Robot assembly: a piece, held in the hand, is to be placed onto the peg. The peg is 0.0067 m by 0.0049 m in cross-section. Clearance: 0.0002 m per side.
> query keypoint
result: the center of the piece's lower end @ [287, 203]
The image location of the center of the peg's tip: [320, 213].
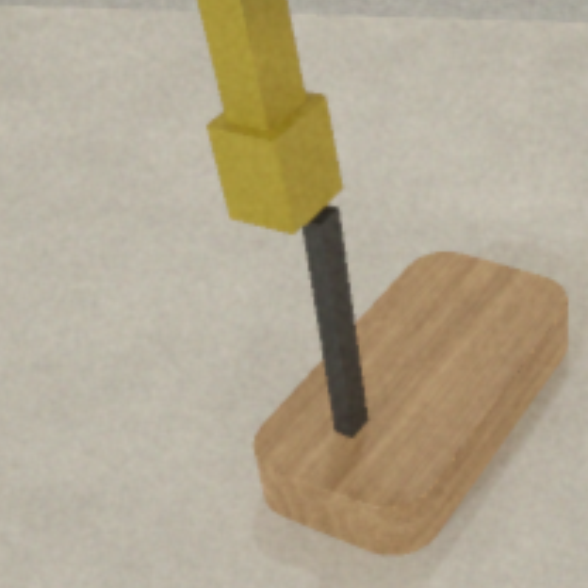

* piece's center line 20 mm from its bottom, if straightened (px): [272, 117]
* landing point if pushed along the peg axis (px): [288, 210]
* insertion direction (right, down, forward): [0.06, 0.79, 0.61]
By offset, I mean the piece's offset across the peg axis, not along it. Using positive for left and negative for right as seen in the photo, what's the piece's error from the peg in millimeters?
+6 mm
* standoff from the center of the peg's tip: 2 mm
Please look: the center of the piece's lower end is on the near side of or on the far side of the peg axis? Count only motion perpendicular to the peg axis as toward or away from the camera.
far side
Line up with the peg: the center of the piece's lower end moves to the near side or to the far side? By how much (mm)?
3 mm to the near side
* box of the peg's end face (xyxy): [300, 201, 339, 225]
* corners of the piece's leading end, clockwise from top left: [226, 219], [280, 173], [346, 188], [294, 236]
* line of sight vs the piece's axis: 58°
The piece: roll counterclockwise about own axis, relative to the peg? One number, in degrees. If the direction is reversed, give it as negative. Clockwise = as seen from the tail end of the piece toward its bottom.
-1
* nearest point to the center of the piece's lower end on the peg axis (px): [319, 206]
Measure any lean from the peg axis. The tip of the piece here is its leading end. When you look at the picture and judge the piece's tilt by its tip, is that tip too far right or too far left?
The tip is too far right.
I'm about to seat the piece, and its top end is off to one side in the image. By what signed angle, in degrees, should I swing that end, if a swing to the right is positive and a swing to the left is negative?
2°
